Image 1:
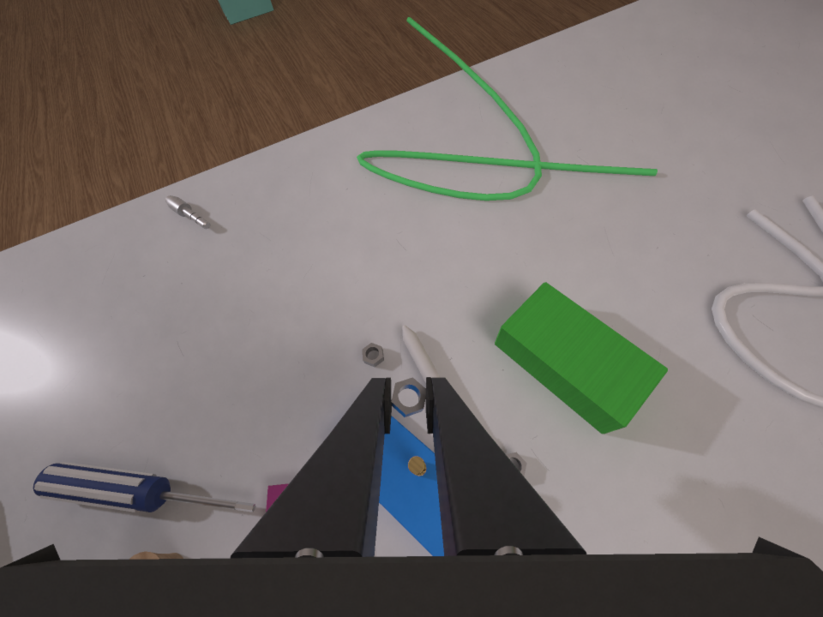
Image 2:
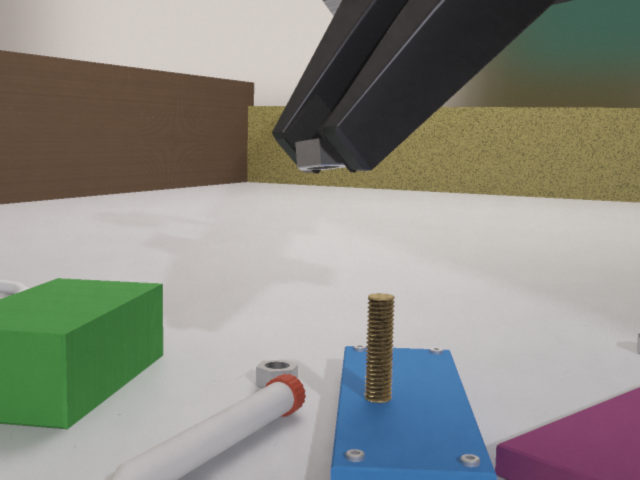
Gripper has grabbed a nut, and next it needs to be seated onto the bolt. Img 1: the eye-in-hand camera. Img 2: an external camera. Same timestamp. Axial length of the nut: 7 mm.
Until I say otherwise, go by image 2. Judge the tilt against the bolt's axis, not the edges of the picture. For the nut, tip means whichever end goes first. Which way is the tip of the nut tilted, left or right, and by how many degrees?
Right, 6 degrees
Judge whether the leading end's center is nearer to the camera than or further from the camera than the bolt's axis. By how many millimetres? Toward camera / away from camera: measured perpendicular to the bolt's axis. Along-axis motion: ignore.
15.3 mm nearer
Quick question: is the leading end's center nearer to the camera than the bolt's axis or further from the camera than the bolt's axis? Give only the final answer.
Nearer
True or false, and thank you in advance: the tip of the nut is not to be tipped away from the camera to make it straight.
False
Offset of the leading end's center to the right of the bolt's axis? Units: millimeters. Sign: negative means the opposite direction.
-16.7
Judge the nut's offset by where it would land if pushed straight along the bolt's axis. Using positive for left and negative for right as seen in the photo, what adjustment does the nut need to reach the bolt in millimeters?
-16.7 mm
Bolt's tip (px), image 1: (416, 465)
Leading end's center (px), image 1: (407, 399)
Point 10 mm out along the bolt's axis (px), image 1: (415, 463)
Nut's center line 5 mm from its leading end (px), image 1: (409, 396)
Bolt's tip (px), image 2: (381, 295)
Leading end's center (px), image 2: (323, 167)
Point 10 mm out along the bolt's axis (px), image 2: (382, 261)
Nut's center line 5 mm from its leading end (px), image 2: (321, 148)
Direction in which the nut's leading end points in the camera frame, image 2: [0.07, 1.00, 0.01]
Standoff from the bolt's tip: 36.6 mm
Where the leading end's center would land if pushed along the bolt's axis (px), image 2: (320, 305)
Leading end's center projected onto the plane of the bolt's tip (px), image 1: (413, 415)
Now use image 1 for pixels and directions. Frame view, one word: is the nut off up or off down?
up
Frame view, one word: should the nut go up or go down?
down
